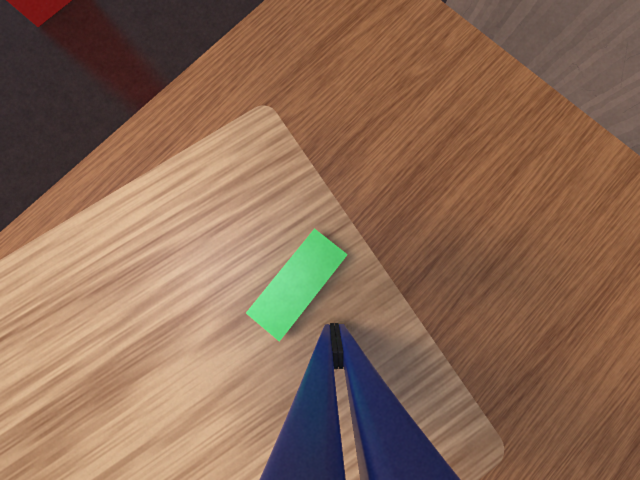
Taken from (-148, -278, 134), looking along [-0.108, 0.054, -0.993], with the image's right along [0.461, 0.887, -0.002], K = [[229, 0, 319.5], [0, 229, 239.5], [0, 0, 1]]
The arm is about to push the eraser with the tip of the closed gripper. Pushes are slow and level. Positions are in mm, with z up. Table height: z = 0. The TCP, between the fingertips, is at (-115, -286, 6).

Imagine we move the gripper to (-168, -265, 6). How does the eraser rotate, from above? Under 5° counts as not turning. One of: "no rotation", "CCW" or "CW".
CCW
